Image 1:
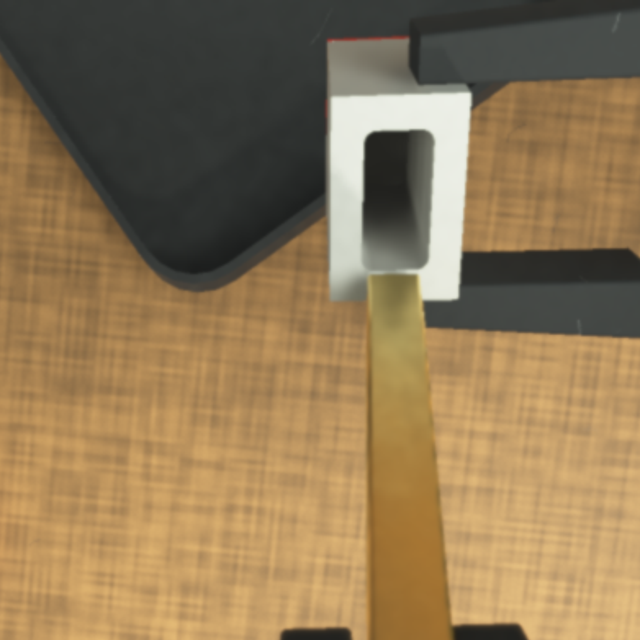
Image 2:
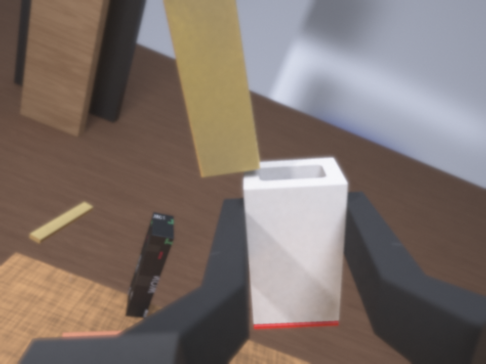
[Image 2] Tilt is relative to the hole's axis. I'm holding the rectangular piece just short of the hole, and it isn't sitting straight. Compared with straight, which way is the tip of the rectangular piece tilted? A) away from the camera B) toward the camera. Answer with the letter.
B
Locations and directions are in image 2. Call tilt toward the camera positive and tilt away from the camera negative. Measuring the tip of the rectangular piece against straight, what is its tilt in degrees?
+2°
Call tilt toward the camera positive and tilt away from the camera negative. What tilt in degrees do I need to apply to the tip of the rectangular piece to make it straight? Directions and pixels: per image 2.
-2°
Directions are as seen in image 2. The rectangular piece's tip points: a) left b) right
b
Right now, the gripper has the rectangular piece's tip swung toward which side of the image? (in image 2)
Right
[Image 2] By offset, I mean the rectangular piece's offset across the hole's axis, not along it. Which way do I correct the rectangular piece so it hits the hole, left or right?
right
